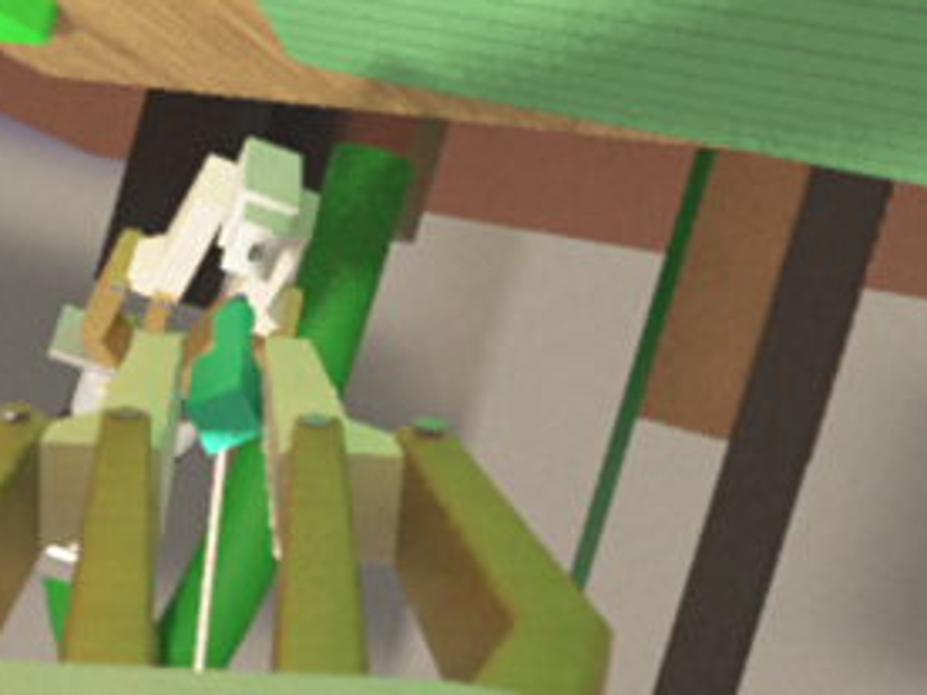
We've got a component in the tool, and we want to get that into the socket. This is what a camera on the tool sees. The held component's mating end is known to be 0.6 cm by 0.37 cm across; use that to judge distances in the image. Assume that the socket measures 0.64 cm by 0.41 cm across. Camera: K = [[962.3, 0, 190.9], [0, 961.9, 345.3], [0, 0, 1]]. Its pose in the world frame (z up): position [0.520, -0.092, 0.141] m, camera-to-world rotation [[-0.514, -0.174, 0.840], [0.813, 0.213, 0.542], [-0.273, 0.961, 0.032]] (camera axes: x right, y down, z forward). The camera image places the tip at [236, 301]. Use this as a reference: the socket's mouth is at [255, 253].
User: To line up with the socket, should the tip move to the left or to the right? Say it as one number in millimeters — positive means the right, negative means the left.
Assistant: 3.4

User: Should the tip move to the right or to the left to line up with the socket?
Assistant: Right

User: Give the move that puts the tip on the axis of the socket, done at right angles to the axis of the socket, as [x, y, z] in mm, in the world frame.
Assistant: [-1.4, 3.4, 0.5]

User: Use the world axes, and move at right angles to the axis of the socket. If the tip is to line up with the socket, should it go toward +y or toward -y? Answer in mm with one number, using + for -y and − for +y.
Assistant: -3.4

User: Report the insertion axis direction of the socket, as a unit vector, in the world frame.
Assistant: [0.72, 0.38, -0.58]

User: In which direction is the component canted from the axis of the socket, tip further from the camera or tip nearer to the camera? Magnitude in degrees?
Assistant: Further, 14 deg

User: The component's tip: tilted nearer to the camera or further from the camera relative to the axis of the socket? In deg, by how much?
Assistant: Further, 14 deg

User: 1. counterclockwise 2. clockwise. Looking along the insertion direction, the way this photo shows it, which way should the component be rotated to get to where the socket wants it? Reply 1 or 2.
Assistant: 1

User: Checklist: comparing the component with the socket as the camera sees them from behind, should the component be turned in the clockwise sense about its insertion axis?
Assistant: No

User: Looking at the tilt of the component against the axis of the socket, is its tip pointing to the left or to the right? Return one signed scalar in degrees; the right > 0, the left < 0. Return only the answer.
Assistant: 0

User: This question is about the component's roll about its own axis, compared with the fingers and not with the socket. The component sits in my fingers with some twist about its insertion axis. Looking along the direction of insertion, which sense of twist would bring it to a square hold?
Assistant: Clockwise

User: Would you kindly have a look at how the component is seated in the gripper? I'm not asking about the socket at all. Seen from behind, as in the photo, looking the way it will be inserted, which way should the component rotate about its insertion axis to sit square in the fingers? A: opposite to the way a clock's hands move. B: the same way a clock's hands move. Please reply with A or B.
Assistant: B
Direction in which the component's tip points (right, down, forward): [0.08, -0.40, 0.91]
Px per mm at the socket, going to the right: 4.0
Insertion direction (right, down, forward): [0.10, -0.60, 0.79]
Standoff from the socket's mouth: 23.9 mm
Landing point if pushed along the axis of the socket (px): [242, 248]
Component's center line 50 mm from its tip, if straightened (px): [220, 449]
